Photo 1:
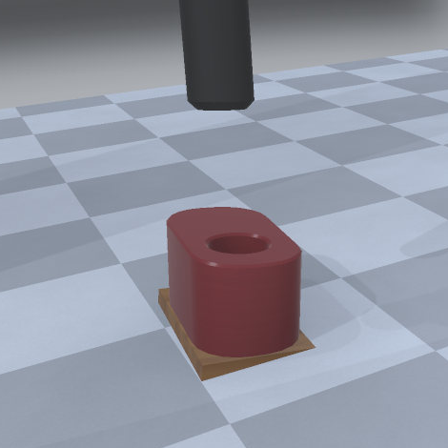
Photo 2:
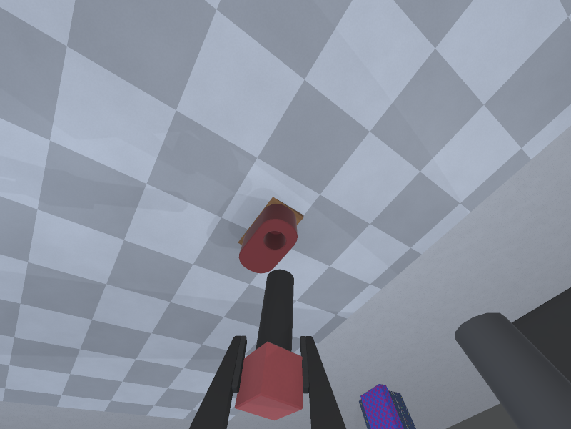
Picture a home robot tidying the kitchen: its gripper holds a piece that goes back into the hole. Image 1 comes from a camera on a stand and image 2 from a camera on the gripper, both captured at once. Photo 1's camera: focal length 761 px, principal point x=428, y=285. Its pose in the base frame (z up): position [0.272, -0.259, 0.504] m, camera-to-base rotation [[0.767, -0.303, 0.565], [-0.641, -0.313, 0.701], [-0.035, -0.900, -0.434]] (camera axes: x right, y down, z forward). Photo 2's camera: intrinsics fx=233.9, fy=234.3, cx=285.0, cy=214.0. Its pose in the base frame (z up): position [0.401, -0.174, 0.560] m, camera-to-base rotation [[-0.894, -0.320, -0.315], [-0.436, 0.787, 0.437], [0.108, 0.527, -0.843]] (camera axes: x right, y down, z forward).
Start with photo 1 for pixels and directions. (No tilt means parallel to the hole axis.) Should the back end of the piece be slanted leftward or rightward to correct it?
It should be slanted rightward.
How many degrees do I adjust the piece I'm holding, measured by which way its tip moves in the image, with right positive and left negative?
-4°
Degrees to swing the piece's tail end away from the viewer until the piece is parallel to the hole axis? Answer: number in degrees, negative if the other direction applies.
-6
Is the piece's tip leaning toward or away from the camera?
It's leaning toward the camera.
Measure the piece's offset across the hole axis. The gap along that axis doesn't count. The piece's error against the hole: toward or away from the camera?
Toward
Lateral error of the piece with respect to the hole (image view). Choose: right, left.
Left
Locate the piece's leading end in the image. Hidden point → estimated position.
x=221, y=109
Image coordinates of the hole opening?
x=238, y=242
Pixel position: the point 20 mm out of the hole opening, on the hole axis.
x=238, y=168
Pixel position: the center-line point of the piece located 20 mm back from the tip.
x=215, y=21
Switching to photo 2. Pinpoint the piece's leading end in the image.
x=280, y=276
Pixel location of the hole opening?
x=274, y=240
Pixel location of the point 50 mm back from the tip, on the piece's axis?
x=271, y=373
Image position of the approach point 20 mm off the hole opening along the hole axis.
x=273, y=258
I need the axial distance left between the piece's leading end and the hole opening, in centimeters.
3.52 cm
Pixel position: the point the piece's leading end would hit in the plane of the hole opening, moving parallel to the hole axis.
x=282, y=242
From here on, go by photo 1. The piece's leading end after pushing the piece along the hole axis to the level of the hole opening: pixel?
x=223, y=247
